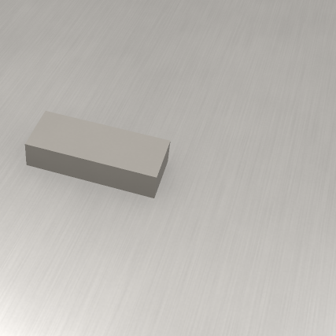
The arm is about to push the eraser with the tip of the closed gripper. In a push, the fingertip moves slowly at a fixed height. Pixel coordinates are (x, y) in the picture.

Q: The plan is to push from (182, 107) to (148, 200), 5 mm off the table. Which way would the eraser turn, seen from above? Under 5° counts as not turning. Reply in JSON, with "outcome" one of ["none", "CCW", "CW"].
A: {"outcome": "CW"}
